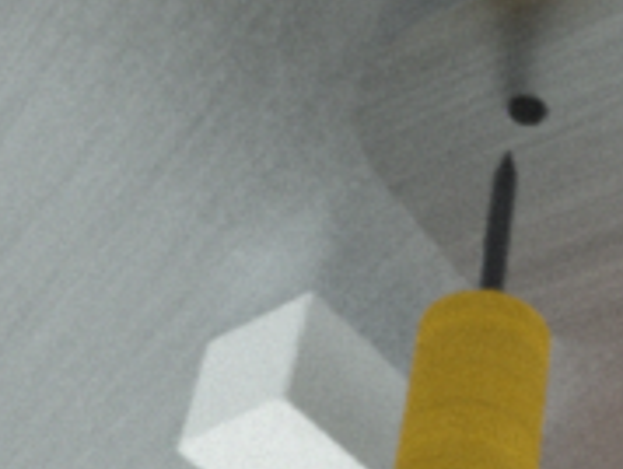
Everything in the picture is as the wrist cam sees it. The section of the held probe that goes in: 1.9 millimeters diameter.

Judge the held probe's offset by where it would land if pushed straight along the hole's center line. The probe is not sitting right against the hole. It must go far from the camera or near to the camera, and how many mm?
Near to the camera, by 2.2 mm.
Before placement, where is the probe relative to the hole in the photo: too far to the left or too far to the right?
It's too far to the left.
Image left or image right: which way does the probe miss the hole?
Image left
